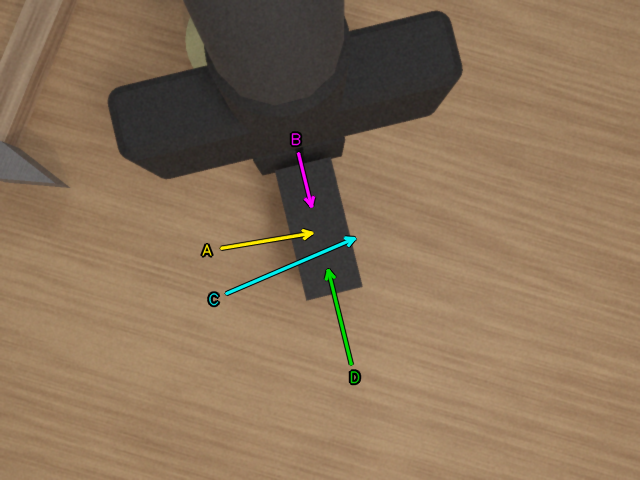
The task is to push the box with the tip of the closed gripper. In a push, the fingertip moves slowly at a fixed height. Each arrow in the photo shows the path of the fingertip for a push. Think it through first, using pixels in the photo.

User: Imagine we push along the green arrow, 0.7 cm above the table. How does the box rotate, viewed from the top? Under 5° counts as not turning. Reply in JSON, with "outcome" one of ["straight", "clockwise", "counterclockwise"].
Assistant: Center of mass: (318, 232)
Path: (351, 364) to (328, 270)
Looking along the push, its line passes 0.1 cm right of the center of mass.
That leaves almost no lever to turn it.
Answer: {"outcome": "straight"}
